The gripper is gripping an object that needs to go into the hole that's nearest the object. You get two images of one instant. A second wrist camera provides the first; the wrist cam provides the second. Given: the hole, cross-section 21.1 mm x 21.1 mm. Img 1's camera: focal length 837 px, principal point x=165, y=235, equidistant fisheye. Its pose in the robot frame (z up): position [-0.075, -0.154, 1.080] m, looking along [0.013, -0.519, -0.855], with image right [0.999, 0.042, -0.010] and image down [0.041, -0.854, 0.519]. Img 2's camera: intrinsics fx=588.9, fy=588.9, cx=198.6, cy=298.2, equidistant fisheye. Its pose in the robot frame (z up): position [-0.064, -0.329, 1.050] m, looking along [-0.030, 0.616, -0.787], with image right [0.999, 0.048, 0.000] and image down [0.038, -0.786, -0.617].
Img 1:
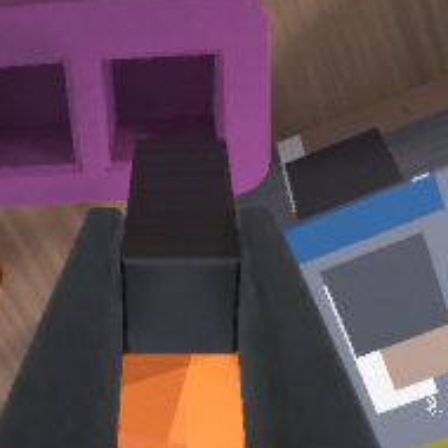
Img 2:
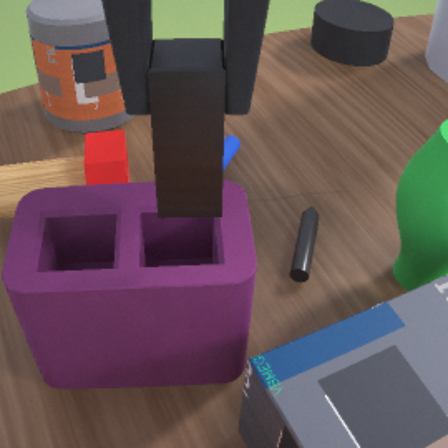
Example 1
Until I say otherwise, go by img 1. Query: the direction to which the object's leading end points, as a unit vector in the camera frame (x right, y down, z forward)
[0.02, -0.49, 0.87]

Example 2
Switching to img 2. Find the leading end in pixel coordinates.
x=190, y=198

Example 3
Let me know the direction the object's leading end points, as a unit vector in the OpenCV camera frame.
[0.01, 0.65, 0.76]

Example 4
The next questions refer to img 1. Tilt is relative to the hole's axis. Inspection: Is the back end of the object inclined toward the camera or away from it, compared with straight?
The back end is inclined 2° toward the camera.

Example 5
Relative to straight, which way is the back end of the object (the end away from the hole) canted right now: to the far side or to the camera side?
Camera side

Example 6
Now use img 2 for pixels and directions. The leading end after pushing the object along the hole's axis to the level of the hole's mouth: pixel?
x=191, y=246

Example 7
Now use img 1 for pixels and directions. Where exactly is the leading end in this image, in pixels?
x=180, y=179

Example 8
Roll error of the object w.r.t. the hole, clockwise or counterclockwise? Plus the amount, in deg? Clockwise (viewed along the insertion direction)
clockwise, 3°

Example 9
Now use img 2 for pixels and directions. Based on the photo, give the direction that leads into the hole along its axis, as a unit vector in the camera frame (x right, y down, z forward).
[0.00, 0.62, 0.79]

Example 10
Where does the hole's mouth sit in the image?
x=177, y=233

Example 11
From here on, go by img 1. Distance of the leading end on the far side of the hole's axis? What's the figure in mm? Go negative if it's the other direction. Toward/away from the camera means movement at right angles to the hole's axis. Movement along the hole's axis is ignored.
5.0

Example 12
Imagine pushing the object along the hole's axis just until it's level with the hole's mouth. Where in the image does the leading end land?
x=180, y=137

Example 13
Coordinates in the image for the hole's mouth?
x=160, y=112

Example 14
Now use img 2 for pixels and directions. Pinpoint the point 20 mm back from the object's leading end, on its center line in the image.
x=188, y=131

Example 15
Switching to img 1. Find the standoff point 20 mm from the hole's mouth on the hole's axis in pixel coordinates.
x=159, y=158

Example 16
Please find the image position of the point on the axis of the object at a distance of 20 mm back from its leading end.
x=180, y=235

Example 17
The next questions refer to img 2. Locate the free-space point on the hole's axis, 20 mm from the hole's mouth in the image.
x=175, y=178

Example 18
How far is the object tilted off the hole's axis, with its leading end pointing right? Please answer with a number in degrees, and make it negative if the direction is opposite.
0
